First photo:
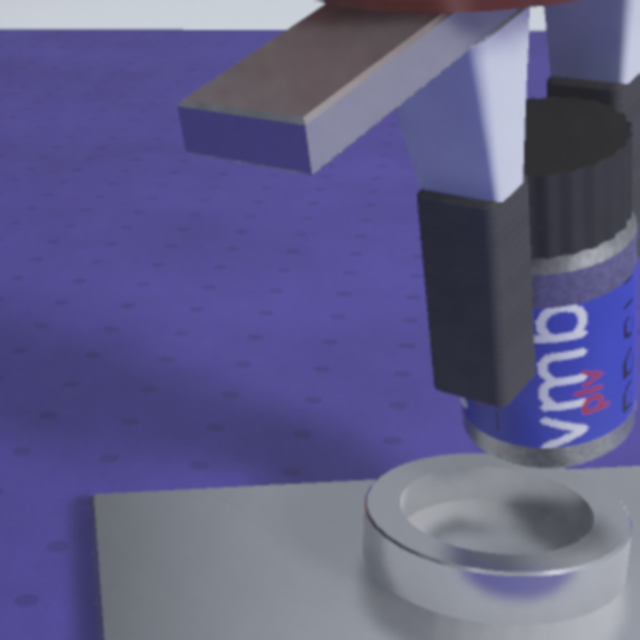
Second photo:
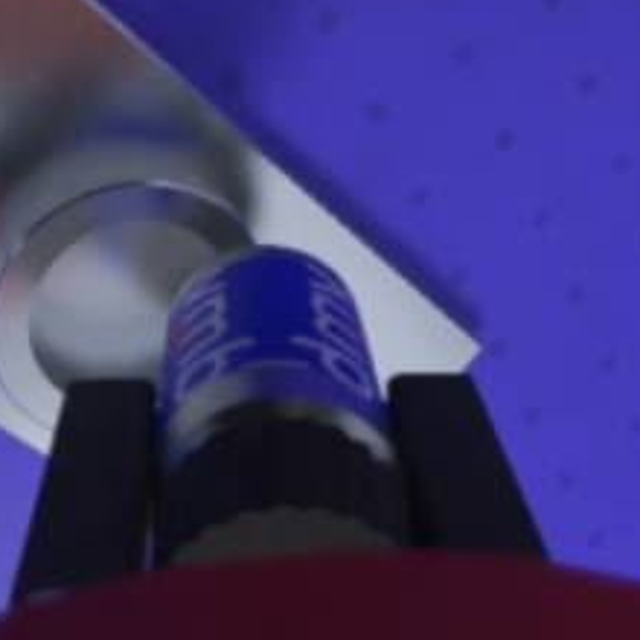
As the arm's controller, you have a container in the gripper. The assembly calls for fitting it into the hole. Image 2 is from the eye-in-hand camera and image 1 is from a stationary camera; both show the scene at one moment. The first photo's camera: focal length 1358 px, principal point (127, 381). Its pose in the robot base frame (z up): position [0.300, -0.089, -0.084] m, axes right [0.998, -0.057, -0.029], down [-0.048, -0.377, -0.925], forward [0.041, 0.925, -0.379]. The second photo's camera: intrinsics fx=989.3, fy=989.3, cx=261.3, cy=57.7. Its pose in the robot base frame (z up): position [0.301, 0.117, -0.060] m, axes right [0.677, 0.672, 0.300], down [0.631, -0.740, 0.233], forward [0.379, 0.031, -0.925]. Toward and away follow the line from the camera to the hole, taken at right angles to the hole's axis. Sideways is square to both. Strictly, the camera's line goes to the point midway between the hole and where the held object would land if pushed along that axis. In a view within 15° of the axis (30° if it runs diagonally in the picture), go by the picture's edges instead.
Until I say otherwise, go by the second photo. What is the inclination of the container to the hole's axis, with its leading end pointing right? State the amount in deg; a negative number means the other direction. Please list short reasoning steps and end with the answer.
Leading end at (263, 326)
30 mm back along its center line: (275, 481)
If it were straight, that would be at (353, 470)
The difference has a component of 74.7 px left
At about 10.09 px/mm, that's 74.7 / 10.09 = 7.4 mm
Its rear end leans asin(7.4 / 30) = 14° that way, so its leading end points right
=> +14
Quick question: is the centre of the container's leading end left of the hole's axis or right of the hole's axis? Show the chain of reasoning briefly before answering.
Leading end at (263, 326), hole at (134, 317)
Gap along the axis ≈ 7.7 mm
Pushed straight in, it lands at (246, 299)
Its miss has a component of 108.7 px right
Scale that way ≈ 7.59 px/mm
Offset = 108.7 / 7.59 = 14.3 mm
=> right
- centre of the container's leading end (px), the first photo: (547, 425)
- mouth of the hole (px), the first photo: (495, 507)
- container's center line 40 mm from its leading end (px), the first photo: (539, 190)
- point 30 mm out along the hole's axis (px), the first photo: (511, 313)
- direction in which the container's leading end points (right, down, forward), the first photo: [0.20, 0.81, 0.55]
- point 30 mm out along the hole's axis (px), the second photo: (186, 454)
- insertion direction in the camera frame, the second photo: [-0.30, -0.23, 0.93]
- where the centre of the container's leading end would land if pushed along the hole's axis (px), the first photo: (543, 470)
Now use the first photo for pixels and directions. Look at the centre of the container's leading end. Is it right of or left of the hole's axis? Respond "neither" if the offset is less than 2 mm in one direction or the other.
right
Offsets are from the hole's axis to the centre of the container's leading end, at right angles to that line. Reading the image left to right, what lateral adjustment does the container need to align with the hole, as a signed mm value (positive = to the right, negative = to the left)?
-6.3 mm
